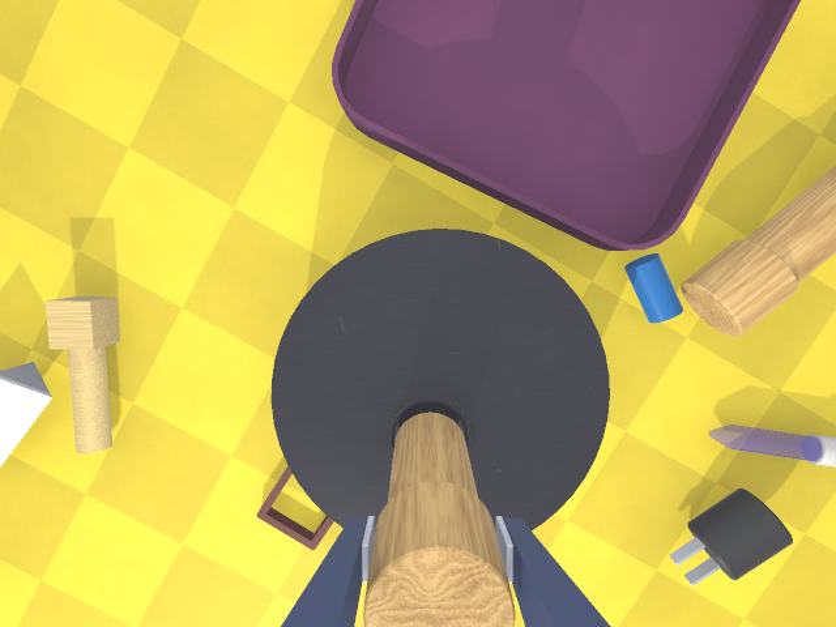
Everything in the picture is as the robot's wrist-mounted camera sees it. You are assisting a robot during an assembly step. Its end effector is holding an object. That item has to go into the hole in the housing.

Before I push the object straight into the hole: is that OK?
No. Move the object 1 mm toward the viewer. Then push it straight in.

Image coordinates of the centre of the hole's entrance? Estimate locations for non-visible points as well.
(429, 438)

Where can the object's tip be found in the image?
(430, 444)

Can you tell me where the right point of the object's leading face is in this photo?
(459, 442)

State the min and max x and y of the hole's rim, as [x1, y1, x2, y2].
[394, 403, 465, 471]

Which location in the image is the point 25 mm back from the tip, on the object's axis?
(431, 475)

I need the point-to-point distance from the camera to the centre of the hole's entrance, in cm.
19.6 cm

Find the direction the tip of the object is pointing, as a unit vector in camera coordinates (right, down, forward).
[0.00, -0.14, 0.99]

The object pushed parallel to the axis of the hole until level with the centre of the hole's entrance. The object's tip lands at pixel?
(429, 440)
